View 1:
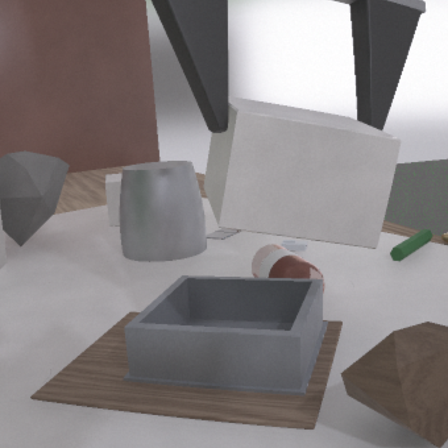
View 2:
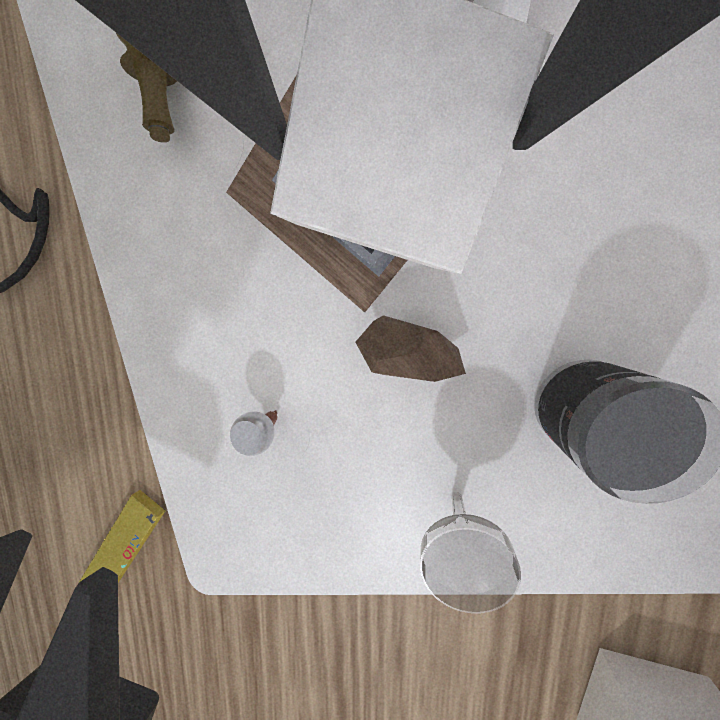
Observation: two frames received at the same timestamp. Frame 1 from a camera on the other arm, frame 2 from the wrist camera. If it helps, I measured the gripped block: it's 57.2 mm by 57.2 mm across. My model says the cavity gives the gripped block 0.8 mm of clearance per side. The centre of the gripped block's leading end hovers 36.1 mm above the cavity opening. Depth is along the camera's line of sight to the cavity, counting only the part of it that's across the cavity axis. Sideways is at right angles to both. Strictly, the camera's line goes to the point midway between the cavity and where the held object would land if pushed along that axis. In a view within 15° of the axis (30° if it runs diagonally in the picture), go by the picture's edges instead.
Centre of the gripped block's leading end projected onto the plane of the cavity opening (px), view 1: [286, 305]
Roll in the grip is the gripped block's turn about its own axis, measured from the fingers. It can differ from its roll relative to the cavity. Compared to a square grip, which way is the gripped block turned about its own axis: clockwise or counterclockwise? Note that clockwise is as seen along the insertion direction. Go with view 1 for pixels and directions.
Clockwise
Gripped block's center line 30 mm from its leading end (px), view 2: [397, 142]
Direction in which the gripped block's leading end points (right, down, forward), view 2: [0.02, -0.33, 0.94]
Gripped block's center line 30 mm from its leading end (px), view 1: [297, 139]
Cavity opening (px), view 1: [231, 300]
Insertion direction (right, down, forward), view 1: [0.09, 0.96, 0.28]
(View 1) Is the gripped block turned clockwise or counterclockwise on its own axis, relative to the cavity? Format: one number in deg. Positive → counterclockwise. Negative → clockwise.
22
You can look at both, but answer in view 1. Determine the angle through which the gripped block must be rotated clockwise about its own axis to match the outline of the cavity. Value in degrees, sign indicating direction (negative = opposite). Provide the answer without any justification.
22
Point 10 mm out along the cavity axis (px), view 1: [230, 277]
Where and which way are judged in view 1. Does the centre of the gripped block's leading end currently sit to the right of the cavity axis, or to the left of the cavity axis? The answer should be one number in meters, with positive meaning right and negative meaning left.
0.0219
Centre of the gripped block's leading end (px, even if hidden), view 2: [389, 167]
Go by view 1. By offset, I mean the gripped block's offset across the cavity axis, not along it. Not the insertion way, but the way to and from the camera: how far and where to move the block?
7.7 mm farther from the camera
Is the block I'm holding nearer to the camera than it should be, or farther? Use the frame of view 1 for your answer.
It's nearer than it should be.
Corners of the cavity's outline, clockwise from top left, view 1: [138, 322], [187, 278], [312, 281], [290, 330]
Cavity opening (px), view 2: [364, 162]
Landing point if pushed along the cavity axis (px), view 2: [397, 198]
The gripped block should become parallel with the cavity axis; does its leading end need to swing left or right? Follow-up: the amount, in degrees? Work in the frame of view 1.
Right, 13°
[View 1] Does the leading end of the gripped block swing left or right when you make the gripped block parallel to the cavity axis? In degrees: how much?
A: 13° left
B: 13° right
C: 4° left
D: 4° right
B
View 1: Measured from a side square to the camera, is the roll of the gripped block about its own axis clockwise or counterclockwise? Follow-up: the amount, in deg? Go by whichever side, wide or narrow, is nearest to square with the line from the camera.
Counterclockwise, 15°
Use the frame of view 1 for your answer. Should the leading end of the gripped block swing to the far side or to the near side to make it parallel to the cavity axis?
Near side
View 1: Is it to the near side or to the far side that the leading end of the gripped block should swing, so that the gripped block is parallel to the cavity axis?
Near side
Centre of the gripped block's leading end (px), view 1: [283, 215]
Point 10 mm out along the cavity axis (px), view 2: [360, 153]
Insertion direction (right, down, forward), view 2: [0.20, -0.18, 0.96]
